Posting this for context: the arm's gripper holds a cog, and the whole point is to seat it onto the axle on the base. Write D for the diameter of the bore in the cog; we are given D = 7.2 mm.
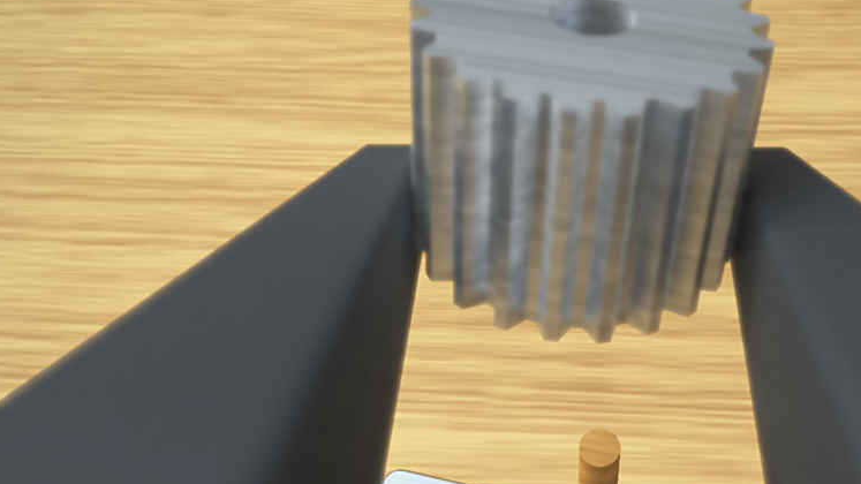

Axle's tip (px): [599, 447]
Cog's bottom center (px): [572, 229]
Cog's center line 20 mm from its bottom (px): [589, 47]
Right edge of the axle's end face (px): [620, 448]
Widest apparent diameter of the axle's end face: 42 px
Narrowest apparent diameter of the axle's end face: 37 px
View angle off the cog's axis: 51°
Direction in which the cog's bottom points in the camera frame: [-0.08, 0.80, 0.59]
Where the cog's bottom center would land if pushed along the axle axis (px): [571, 444]
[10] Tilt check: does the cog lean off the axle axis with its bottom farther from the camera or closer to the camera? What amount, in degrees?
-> Closer, 11°
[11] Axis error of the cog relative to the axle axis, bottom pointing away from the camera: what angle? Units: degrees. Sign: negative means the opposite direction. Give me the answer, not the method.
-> -11
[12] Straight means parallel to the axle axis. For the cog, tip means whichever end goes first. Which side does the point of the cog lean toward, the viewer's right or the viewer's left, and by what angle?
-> The viewer's left, 3°
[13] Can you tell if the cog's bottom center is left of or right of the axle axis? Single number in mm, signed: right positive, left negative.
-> -3.6
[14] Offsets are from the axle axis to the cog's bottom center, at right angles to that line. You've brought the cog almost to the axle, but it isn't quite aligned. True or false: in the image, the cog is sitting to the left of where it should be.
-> True
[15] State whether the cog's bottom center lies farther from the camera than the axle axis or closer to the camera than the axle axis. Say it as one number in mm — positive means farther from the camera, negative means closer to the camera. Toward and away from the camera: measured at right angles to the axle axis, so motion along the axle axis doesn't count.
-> 0.2
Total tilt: 11°
